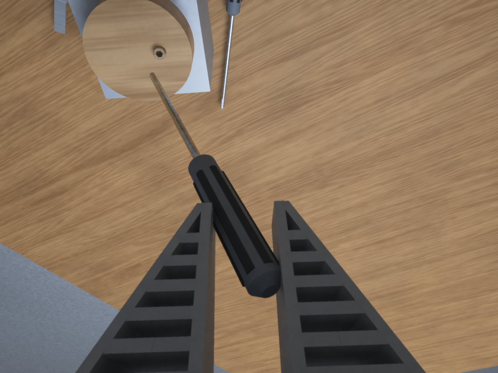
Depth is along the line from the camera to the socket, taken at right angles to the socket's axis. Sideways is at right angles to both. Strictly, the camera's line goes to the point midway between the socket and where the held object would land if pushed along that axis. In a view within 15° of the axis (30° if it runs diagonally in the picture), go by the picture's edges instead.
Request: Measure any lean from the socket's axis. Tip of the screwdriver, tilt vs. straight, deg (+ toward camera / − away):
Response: -12°
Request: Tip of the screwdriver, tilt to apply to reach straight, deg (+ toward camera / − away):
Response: 12°
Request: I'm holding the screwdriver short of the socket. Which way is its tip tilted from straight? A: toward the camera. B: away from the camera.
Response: B
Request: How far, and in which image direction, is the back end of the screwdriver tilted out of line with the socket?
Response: 18° to the right
